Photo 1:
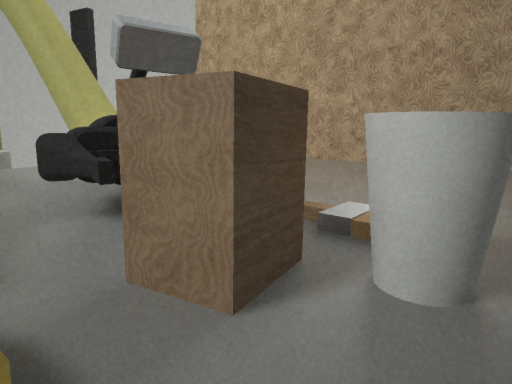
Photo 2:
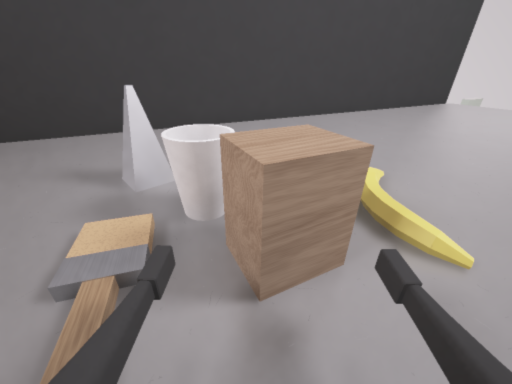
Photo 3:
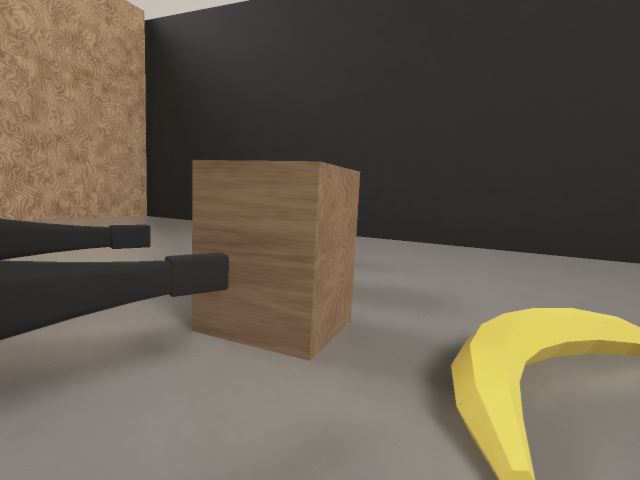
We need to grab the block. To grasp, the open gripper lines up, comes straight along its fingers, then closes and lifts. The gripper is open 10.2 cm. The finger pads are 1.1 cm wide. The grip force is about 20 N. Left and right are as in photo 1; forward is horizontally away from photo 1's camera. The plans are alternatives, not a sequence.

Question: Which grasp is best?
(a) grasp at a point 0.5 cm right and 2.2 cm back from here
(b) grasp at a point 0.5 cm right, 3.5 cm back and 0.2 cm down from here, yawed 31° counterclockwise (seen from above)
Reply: (b)

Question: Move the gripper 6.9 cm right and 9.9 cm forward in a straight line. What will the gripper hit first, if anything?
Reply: Nothing
